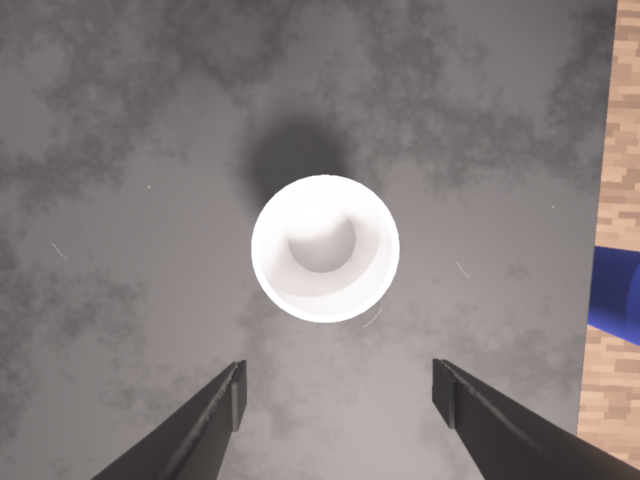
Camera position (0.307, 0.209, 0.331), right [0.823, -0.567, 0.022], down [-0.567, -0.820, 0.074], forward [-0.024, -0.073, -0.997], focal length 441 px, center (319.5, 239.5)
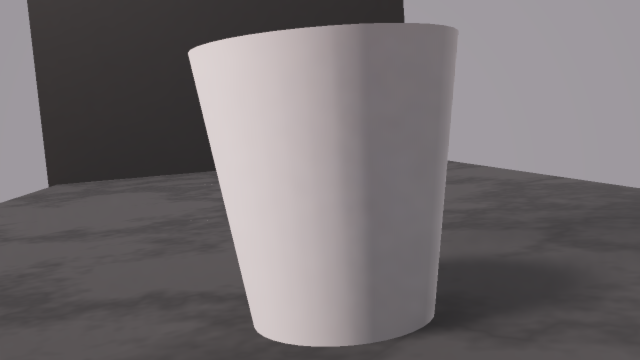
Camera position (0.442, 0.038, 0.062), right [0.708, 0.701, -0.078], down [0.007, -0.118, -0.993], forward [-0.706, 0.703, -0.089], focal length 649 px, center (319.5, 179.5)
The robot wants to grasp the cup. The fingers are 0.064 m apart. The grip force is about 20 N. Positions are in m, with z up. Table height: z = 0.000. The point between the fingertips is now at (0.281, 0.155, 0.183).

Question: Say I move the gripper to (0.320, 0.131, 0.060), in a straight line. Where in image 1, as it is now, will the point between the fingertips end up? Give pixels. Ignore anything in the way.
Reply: (398, 299)

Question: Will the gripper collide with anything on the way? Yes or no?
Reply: Yes
